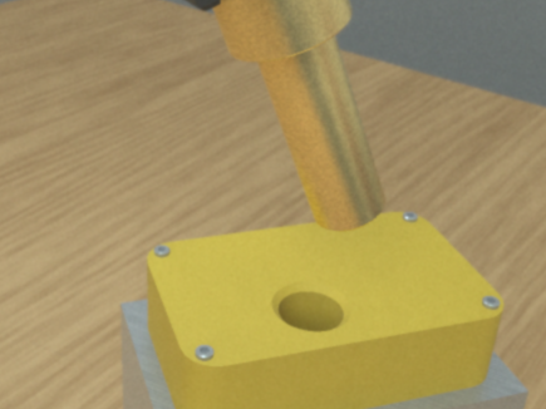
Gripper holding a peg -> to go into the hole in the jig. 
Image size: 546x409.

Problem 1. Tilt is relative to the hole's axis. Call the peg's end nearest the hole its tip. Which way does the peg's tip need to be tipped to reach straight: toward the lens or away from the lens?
Toward the lens, by 7°.

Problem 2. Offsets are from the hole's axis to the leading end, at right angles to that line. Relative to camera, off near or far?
Near

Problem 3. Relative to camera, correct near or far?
Far

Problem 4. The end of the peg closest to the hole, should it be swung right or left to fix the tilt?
It should be swung left.

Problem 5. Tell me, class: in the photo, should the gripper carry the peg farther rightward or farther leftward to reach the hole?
It should carry it farther leftward.

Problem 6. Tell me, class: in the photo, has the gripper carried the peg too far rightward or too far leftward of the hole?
It has carried it too far rightward.

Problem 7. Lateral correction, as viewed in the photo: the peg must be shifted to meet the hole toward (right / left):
Left
